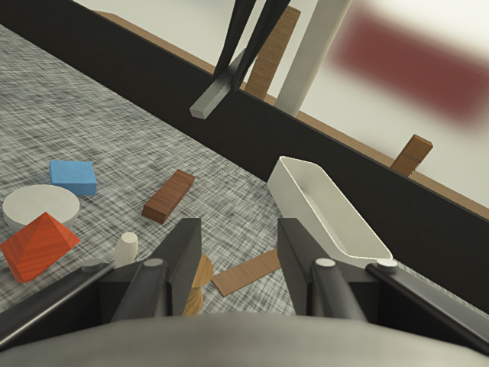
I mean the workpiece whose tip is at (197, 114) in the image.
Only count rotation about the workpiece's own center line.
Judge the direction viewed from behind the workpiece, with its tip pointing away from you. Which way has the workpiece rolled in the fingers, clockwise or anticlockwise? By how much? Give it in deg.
Clockwise, 21°

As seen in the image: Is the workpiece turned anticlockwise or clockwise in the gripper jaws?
Anticlockwise

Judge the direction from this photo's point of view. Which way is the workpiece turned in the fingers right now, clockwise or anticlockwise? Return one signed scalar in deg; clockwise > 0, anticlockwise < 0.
-21

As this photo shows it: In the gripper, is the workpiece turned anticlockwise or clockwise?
Anticlockwise
